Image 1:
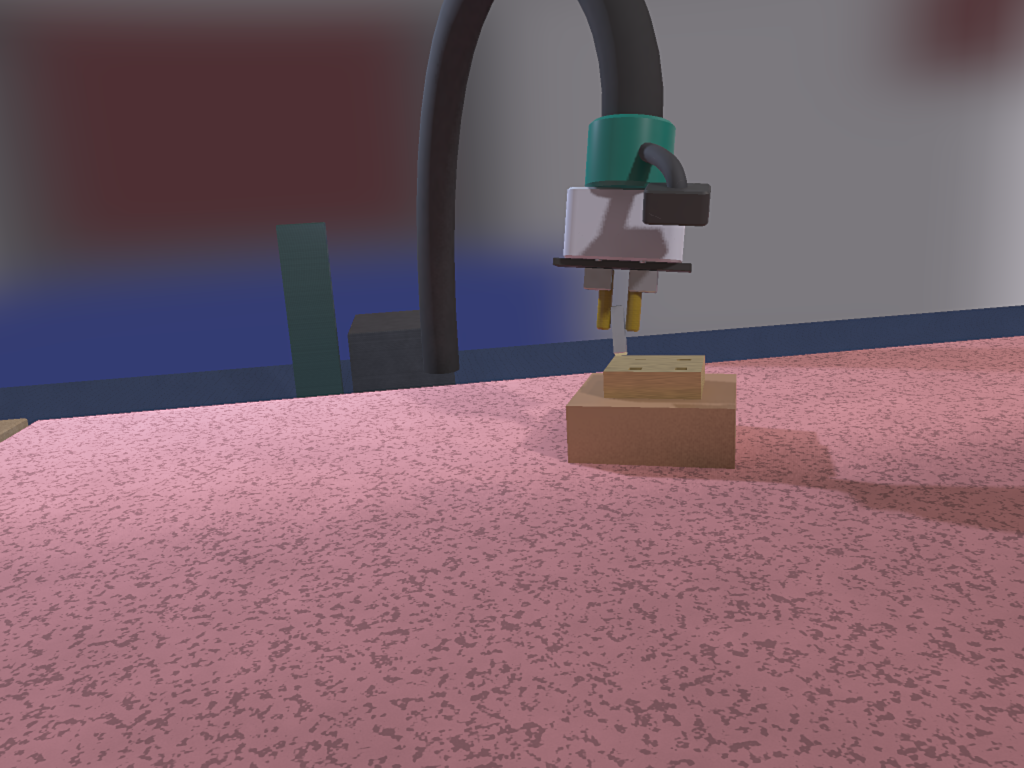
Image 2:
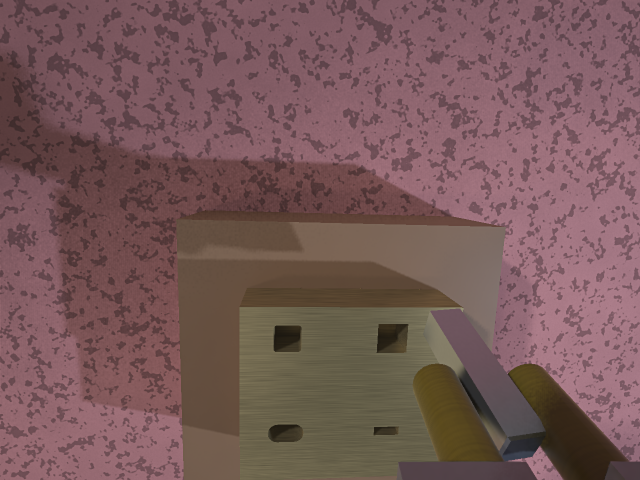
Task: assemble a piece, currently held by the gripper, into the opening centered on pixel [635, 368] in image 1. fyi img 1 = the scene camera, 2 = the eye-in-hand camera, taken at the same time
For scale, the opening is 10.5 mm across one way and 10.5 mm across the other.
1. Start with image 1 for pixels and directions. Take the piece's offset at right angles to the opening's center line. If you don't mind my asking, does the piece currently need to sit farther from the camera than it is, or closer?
farther
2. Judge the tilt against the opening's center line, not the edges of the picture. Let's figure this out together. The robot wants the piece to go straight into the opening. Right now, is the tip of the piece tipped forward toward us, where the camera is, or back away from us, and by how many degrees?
Forward toward us, 24 degrees.
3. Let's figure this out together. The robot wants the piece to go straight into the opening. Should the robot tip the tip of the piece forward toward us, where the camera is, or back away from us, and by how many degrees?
Back away from us, 24 degrees.
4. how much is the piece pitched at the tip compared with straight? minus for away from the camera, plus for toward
+24°
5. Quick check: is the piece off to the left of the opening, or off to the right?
It's off to the left.
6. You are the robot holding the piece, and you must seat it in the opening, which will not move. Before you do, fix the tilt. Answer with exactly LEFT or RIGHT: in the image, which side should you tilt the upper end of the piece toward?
RIGHT
